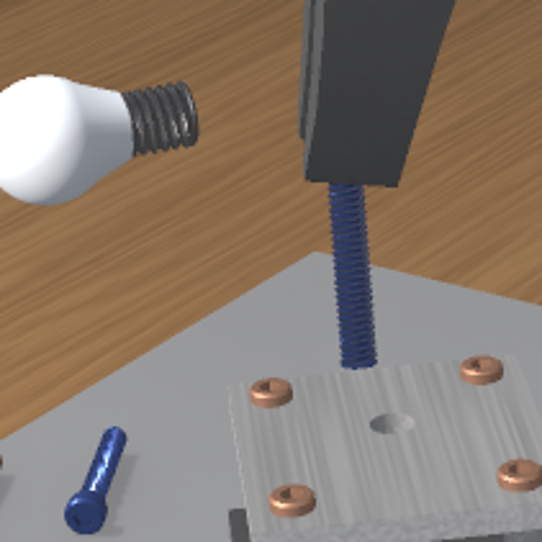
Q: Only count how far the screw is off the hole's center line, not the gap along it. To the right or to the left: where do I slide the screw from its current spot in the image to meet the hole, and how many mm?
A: To the right, 3.8 mm

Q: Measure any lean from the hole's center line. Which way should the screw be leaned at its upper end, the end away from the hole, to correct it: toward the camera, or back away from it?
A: Toward the camera
